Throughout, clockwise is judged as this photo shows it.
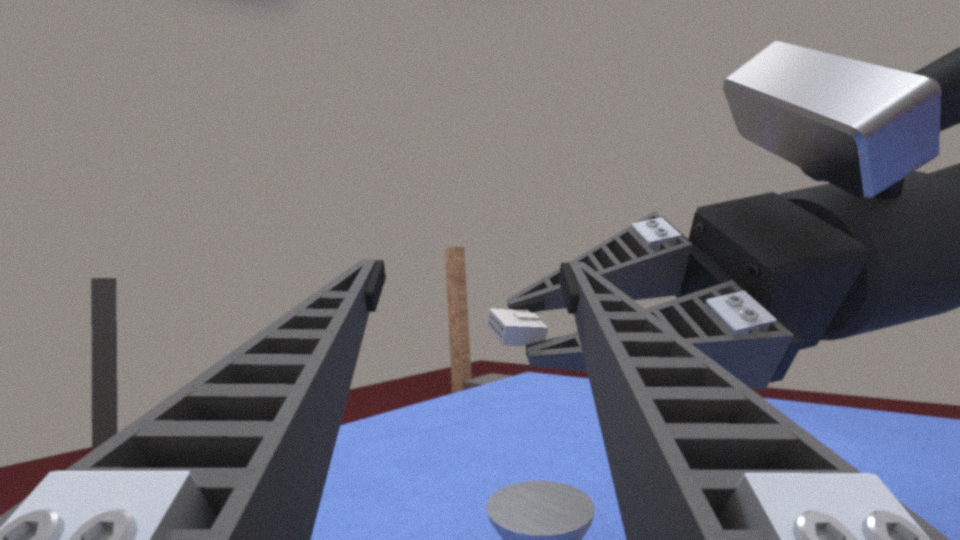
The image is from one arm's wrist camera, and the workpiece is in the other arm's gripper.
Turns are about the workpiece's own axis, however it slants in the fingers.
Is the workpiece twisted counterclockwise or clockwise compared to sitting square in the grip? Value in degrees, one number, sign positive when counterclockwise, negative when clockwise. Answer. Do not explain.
22

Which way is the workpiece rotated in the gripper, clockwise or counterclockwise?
Counterclockwise
